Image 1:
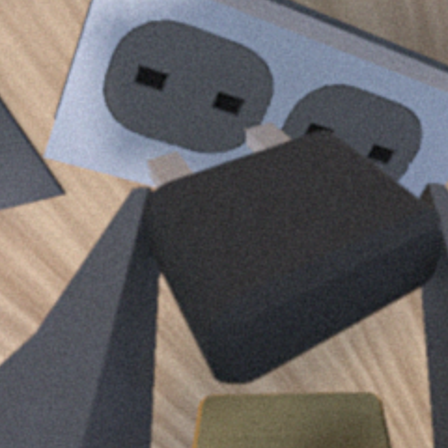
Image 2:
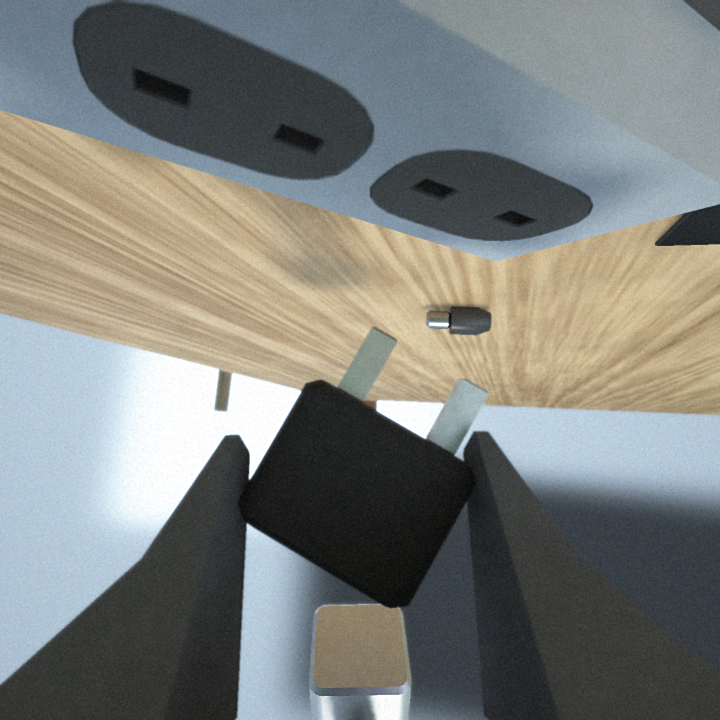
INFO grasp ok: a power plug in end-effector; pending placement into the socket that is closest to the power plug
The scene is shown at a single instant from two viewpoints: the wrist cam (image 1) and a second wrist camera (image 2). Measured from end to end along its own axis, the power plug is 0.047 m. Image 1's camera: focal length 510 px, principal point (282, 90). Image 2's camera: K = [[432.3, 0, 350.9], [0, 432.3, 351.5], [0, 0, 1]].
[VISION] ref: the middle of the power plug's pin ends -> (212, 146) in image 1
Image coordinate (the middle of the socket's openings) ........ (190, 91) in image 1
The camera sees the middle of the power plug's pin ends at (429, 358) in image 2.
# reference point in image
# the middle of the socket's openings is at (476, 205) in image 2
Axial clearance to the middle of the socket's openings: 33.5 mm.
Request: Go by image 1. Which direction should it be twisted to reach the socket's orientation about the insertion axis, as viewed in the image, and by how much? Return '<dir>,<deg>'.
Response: clockwise,26

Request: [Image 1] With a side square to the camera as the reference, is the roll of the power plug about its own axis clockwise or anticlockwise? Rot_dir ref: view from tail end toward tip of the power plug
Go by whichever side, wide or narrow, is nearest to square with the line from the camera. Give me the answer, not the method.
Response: Clockwise

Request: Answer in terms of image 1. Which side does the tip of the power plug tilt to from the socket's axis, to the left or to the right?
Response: Left

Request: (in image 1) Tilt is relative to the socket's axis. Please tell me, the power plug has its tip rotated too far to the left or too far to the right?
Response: Too far to the left.

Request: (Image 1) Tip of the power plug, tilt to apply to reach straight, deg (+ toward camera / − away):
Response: 2°

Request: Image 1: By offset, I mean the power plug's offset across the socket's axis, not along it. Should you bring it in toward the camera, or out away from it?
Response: Out away from it

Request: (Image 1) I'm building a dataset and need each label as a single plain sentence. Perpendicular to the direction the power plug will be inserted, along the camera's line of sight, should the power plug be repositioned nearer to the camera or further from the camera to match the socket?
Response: It should be repositioned further from the camera.
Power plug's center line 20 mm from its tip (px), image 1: (256, 197)
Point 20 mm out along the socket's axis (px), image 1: (189, 128)
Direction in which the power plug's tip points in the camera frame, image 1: [-0.51, -0.38, 0.77]
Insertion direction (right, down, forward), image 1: [-0.14, -0.44, 0.89]
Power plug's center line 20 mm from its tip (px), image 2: (383, 440)
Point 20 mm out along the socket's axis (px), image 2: (465, 297)
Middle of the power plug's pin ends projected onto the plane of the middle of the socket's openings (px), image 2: (448, 207)
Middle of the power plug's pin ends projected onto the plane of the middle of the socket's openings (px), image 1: (209, 80)
